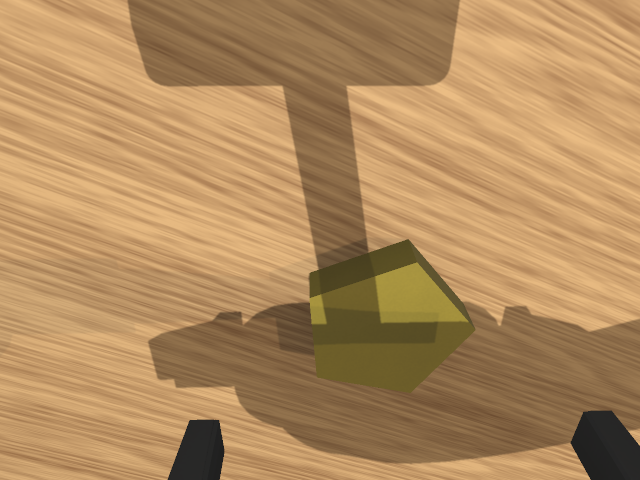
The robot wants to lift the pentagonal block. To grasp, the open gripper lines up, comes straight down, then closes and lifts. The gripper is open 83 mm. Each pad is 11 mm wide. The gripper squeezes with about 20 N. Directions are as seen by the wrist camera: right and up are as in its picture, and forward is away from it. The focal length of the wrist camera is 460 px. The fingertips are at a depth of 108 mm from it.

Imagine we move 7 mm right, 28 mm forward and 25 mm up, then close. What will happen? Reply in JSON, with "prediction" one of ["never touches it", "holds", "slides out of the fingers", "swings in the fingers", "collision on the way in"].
{"prediction": "holds"}
